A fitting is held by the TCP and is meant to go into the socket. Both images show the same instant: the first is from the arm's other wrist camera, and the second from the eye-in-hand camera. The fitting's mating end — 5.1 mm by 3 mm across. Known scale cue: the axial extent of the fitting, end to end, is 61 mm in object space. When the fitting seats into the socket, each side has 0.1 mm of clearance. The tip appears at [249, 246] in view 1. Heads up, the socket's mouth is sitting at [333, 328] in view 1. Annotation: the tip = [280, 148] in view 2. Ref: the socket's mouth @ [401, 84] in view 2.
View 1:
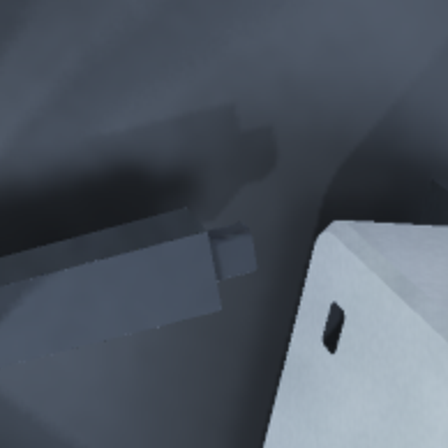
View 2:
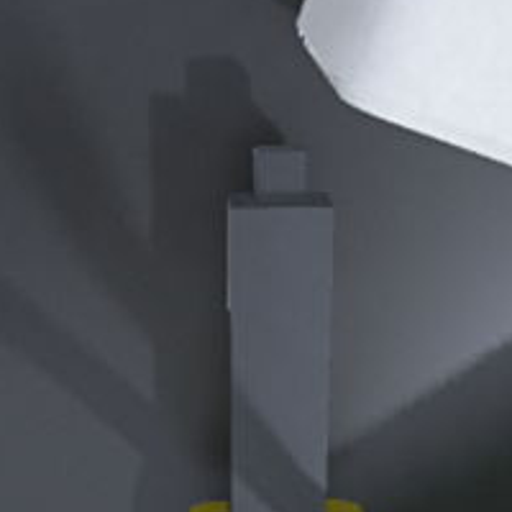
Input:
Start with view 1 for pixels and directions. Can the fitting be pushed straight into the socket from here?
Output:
No. Swing the fitting's rear end 19° toward the top of the picture and 8° to the near side, pivoting on its tip. Move the fitting 8.1 mm toward the bottom of the picture and 0.8 mm to the far side. Then guide it straight in.
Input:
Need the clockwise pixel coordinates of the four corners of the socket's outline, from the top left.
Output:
[332, 298], [346, 313], [334, 358], [320, 342]
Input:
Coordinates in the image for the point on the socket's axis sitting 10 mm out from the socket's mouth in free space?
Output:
[238, 322]
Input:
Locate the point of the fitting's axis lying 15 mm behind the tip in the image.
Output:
[108, 283]
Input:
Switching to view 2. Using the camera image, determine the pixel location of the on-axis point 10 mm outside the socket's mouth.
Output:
[358, 190]
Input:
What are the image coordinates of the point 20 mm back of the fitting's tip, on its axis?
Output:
[278, 351]
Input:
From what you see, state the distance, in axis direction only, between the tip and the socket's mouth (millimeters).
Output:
9.3
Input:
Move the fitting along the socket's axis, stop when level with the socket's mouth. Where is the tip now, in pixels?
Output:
[317, 50]
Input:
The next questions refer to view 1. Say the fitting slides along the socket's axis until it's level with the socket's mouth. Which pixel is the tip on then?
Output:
[338, 251]
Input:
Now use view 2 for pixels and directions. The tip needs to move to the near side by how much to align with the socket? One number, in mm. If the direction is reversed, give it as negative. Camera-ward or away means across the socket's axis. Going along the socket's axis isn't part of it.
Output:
1.6
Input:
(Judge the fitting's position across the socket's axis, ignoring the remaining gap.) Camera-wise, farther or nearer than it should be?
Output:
Farther
